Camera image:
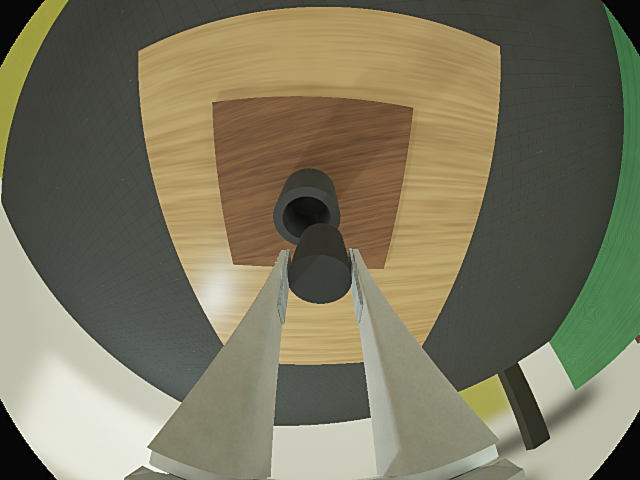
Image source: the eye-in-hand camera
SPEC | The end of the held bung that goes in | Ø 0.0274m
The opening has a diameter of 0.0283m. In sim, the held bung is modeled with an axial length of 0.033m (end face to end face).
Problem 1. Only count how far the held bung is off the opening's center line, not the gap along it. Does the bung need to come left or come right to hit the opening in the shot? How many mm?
Left, 9.0 mm
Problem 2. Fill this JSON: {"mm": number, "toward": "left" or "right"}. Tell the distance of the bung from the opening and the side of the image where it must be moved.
{"mm": 9.0, "toward": "left"}
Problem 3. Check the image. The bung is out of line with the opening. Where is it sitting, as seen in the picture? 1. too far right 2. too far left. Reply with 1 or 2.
1
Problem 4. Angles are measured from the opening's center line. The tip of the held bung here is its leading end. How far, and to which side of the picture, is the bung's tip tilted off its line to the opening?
3° to the right
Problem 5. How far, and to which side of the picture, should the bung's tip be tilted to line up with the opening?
3° to the left
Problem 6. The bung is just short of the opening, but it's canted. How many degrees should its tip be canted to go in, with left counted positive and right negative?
+3°
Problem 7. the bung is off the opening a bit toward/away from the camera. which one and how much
away, 9.6 mm
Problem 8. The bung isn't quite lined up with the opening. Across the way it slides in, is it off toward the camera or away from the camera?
away
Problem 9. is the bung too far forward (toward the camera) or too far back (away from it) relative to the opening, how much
too far back, 9.6 mm
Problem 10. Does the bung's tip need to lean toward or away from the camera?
It needs to lean toward the camera.
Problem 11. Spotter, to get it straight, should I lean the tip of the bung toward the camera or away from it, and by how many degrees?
Toward the camera, 2°
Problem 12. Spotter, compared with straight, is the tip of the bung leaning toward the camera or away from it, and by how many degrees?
Away from the camera, 2°
